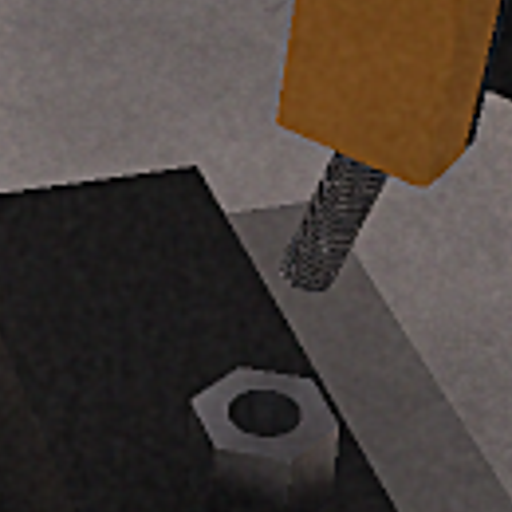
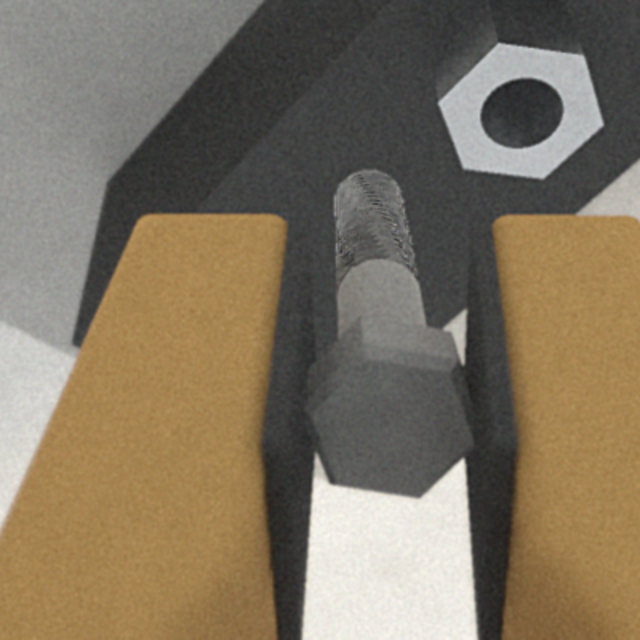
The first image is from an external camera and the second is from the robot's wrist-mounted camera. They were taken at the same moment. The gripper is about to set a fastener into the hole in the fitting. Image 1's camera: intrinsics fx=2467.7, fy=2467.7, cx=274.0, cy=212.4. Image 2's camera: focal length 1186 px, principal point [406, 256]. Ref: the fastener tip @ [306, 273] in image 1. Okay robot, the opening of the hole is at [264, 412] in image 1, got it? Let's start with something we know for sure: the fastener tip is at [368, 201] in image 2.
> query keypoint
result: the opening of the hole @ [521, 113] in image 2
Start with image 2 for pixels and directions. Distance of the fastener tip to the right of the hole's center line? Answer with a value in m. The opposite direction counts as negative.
-0.014
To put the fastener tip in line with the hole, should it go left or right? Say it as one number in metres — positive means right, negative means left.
0.014
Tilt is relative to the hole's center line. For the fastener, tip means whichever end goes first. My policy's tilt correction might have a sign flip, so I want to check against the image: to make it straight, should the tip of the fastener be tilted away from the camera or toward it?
The tip should be tilted toward the camera.
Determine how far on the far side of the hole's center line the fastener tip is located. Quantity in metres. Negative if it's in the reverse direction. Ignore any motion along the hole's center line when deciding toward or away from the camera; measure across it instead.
0.001
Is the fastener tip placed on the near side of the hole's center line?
no
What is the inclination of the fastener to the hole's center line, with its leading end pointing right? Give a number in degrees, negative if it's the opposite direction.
-2.8
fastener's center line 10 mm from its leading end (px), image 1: [339, 208]
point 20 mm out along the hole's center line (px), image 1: [278, 253]
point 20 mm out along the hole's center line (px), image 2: [557, 256]
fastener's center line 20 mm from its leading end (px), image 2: [378, 296]
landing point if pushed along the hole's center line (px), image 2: [365, 151]
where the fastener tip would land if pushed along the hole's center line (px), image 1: [300, 330]
